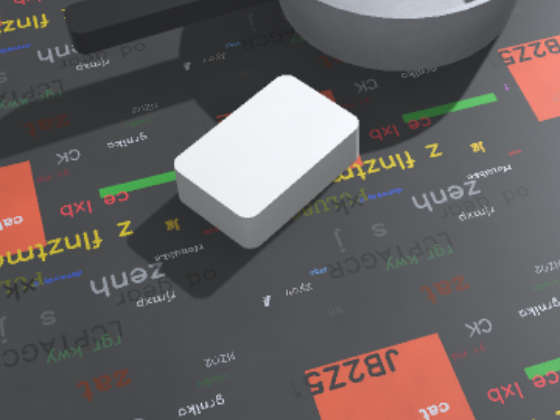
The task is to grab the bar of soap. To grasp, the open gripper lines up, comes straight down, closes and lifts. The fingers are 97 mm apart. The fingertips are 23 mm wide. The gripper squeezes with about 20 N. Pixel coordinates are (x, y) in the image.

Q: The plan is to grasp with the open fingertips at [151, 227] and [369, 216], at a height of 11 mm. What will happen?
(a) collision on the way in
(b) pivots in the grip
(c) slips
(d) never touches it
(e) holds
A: c
